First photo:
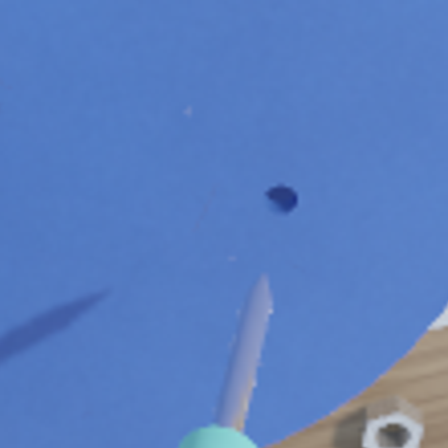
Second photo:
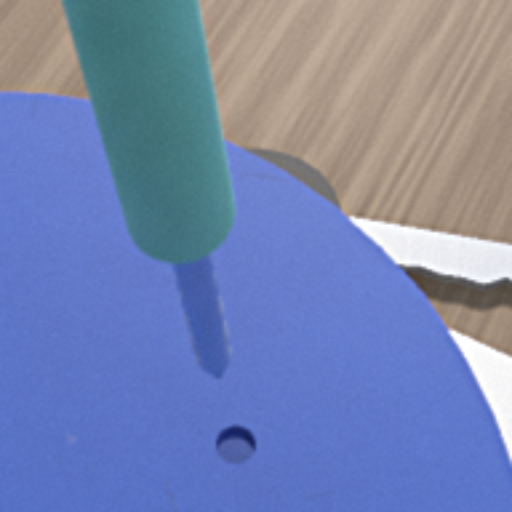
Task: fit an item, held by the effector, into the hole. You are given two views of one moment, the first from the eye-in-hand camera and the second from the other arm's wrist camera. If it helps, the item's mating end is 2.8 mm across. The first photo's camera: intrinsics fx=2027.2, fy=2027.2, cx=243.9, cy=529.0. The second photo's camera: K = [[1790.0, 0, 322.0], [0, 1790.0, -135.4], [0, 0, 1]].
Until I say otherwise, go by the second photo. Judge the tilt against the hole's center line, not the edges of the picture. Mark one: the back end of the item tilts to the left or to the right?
left
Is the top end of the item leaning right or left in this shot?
Left.
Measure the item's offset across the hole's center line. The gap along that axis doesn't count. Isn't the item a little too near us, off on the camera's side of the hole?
Yes
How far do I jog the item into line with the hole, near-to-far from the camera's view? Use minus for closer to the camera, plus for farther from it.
+1.2 mm
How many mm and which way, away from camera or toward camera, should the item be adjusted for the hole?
1.2 mm away from the camera.
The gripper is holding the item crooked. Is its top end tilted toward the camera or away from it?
toward
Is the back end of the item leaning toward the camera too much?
Yes
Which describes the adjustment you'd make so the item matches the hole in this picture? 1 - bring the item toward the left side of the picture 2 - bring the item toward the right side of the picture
2
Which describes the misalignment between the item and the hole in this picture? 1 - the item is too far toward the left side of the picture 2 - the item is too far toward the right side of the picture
1
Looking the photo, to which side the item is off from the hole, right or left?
Left
